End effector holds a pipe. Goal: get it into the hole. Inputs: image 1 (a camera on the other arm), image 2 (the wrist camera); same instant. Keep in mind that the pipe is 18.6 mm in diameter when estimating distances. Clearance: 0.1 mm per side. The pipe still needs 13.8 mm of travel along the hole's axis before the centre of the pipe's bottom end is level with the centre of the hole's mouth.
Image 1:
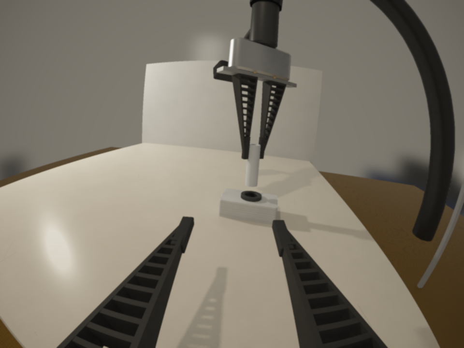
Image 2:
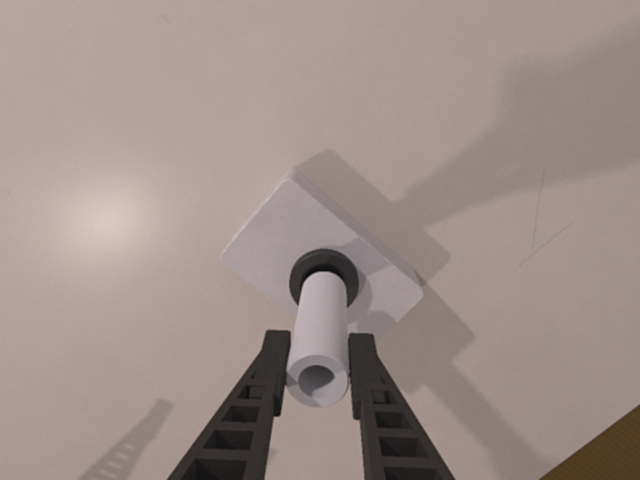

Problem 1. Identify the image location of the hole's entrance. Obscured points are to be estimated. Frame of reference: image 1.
[251, 194]
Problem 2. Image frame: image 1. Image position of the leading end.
[251, 184]
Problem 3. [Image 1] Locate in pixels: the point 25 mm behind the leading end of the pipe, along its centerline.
[252, 168]
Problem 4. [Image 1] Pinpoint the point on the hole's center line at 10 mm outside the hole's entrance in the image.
[252, 188]
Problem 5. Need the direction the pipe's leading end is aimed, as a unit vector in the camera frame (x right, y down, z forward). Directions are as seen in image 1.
[-0.05, 0.96, 0.26]
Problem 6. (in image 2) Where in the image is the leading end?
[324, 292]
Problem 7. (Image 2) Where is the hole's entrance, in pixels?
[323, 285]
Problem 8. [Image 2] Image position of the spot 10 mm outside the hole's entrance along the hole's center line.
[323, 295]
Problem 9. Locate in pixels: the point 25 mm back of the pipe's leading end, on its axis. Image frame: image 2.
[321, 320]
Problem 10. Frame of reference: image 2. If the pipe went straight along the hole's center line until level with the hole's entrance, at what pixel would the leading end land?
[324, 278]
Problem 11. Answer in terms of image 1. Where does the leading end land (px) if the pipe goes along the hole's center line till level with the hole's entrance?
[250, 193]
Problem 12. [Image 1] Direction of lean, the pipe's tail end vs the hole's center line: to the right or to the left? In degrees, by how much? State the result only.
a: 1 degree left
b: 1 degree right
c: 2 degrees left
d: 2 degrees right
c
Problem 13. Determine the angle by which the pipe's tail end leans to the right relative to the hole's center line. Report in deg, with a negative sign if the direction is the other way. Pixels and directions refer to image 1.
-2
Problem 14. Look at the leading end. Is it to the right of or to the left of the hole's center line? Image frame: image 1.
left
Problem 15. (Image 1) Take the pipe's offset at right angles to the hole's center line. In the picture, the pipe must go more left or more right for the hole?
More right
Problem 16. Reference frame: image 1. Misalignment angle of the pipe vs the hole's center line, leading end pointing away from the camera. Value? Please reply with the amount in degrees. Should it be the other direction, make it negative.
-1
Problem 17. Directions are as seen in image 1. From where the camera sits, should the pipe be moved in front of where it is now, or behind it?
in front
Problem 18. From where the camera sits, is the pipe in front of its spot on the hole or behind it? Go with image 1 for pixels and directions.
behind
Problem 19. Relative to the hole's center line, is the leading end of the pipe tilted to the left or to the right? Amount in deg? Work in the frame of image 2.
1 degree right
